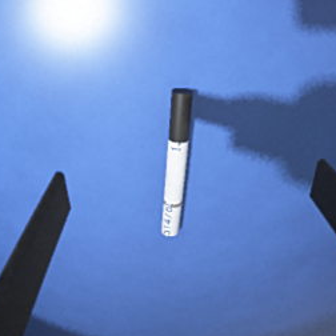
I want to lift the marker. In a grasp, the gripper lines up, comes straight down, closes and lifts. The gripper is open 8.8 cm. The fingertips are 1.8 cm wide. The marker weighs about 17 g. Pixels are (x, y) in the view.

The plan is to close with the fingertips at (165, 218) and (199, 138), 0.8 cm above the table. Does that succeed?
No.
